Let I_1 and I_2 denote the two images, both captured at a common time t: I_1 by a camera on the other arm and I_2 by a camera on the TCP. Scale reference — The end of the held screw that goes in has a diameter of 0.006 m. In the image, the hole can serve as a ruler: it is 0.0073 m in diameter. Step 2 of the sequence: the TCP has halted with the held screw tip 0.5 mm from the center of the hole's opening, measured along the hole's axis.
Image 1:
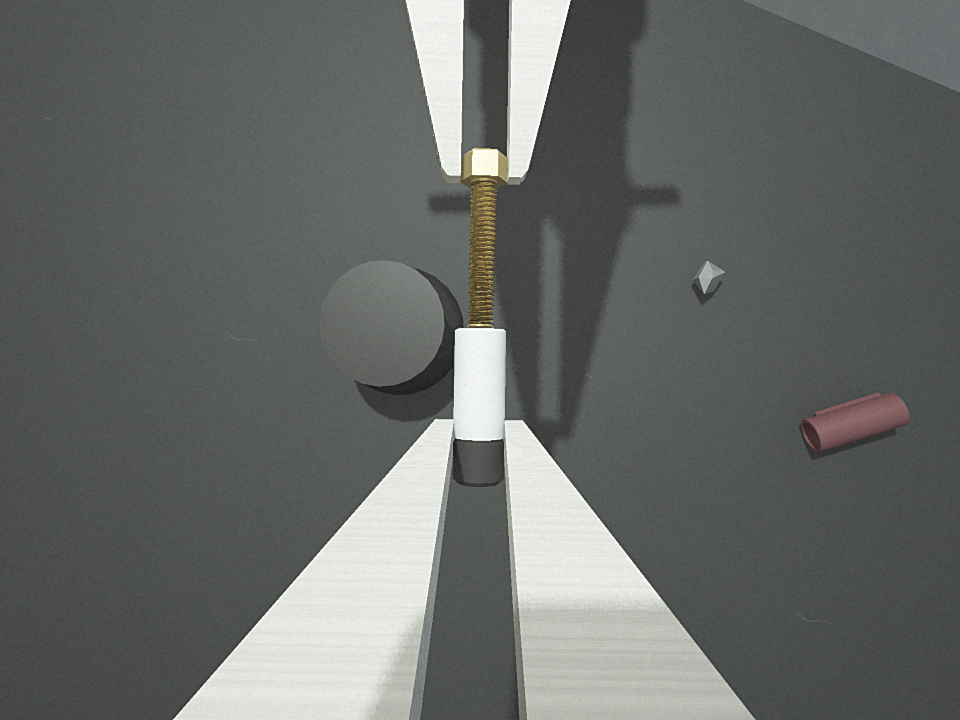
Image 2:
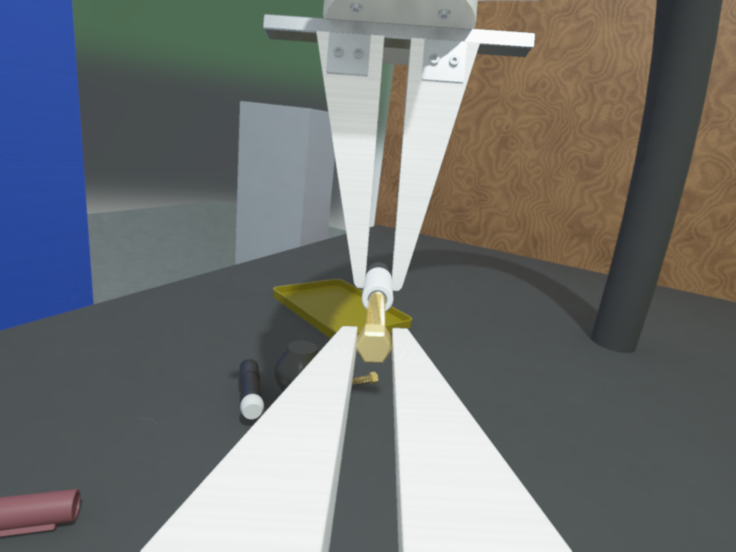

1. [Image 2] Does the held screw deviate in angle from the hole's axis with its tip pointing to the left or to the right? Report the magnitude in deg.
0.5° right
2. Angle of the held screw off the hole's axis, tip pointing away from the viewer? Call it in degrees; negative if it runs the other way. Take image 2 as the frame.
-2.3
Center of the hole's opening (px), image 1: (480,329)
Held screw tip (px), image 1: (480,327)
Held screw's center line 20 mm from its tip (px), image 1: (482,236)
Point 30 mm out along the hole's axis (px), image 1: (482,192)
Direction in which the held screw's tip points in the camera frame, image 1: [-0.02, 1.00, -0.04]
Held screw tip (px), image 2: (377,299)
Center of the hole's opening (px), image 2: (377,299)
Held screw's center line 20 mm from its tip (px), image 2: (375,322)
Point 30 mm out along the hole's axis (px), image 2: (375,332)
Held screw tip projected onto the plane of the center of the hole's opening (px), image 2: (377,299)
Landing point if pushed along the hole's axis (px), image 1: (480,329)
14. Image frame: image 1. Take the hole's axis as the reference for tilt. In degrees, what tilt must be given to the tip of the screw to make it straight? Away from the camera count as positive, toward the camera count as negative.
+2.3°
